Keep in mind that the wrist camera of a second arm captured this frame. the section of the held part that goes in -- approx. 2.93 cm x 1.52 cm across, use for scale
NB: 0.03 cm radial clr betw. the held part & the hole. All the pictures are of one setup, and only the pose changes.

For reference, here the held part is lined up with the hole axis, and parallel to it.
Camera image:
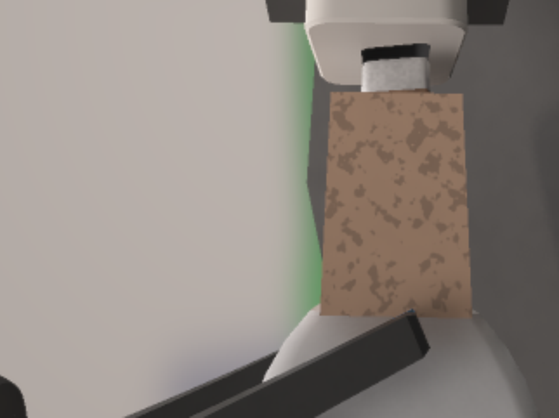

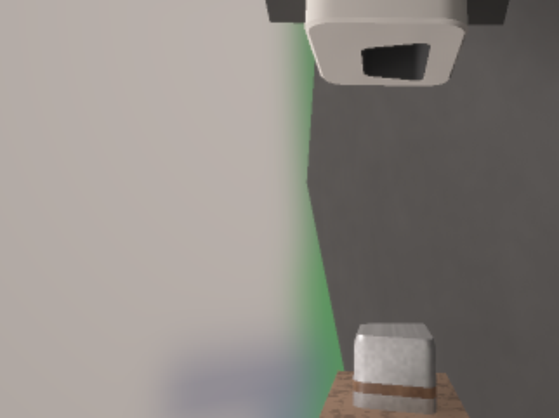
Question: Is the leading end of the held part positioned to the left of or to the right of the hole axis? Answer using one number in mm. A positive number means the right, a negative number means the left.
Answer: 0.0
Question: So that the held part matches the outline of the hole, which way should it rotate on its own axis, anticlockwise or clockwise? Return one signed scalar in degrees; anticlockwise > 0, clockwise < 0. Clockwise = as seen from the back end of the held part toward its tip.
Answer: 0
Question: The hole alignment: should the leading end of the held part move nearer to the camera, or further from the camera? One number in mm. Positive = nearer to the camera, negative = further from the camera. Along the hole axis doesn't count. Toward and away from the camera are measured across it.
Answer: 0.1
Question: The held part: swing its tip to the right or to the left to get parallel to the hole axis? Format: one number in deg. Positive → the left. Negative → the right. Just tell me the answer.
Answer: 0
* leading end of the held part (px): [393, 329]
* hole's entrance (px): [394, 63]
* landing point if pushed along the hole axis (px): [394, 63]
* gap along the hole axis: 57.5 mm

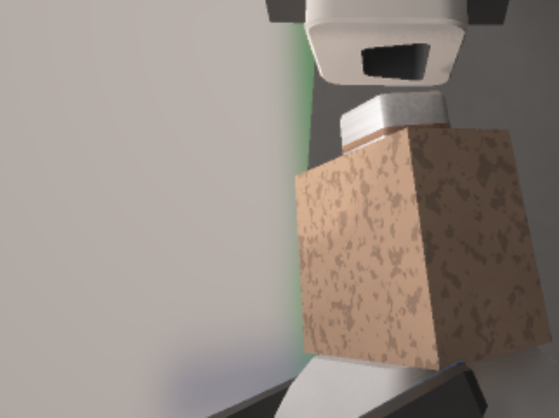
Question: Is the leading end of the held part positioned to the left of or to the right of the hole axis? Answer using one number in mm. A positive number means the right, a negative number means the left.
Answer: -2.1
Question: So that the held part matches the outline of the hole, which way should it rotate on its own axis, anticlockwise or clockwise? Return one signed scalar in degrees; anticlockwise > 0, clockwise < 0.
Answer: 32
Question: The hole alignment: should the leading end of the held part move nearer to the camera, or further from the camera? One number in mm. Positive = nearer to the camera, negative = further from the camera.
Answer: 0.0
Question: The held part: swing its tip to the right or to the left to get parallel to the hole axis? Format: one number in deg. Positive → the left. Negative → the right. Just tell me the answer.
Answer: -7
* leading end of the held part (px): [385, 106]
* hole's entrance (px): [394, 63]
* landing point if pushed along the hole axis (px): [386, 63]
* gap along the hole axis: 10.9 mm

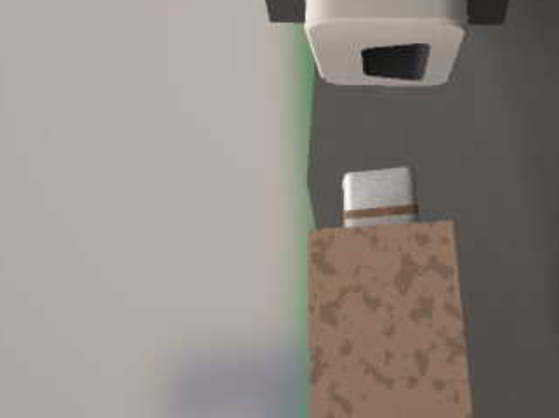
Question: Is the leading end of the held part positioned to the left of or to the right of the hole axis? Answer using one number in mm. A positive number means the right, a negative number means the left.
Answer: -3.3
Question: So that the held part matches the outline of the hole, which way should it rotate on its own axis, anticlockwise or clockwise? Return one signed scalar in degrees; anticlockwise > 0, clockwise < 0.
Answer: -1
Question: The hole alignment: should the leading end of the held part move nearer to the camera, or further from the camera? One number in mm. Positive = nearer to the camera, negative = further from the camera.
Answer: -0.8
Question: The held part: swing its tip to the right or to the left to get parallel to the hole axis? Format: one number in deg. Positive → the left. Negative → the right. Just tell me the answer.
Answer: -4
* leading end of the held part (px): [379, 177]
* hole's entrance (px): [394, 63]
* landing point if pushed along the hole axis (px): [381, 62]
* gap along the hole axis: 27.3 mm

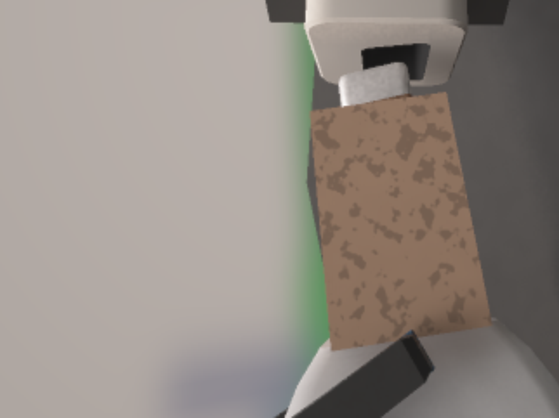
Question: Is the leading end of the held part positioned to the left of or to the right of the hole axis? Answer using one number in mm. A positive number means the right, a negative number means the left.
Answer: -5.1
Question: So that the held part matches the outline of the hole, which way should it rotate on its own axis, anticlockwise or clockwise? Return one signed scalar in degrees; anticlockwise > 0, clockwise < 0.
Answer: 0
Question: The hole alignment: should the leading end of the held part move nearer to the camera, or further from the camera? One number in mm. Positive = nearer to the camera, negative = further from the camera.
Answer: -4.2
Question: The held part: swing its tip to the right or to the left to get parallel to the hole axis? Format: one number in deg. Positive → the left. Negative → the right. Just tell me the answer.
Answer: -9
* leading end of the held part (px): [372, 85]
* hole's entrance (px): [394, 63]
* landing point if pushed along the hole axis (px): [373, 57]
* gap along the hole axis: 6.9 mm
